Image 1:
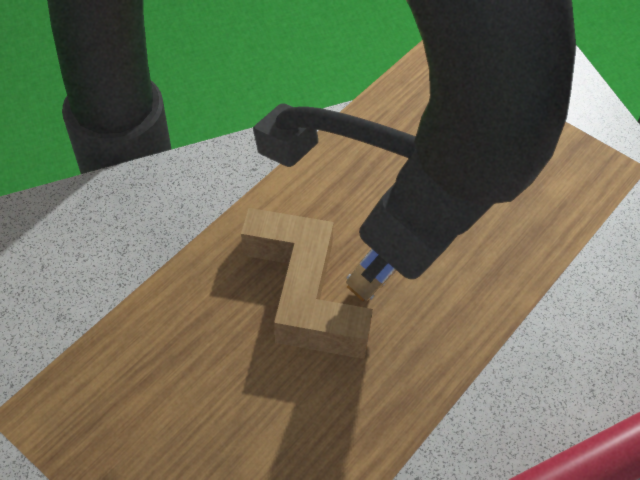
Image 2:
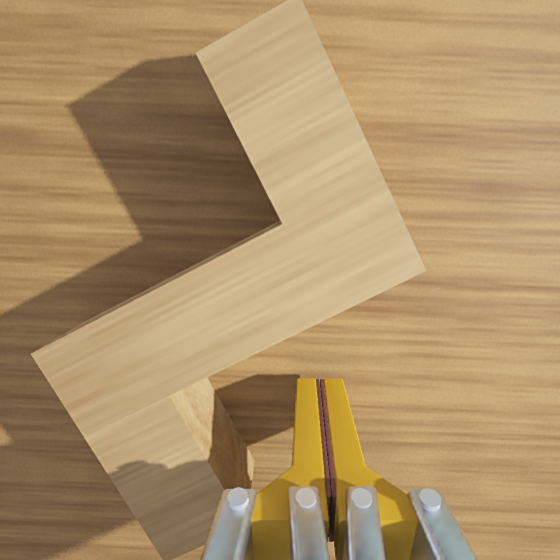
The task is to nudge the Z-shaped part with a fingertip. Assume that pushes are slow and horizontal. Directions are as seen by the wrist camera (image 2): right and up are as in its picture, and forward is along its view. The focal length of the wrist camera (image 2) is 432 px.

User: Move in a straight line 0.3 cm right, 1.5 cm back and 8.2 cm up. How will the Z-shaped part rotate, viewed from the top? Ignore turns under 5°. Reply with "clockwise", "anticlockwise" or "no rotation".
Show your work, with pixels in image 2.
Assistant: The push goes from [318, 400] to [332, 130].
In image 2, it goes mostly up.
The center of mass is at [231, 299]. Projected to the push's height, it's at [234, 293].
The push's line passes right of the center of mass.
Pushing up, right of the center of mass, turns it counterclockwise.
Answer: anticlockwise
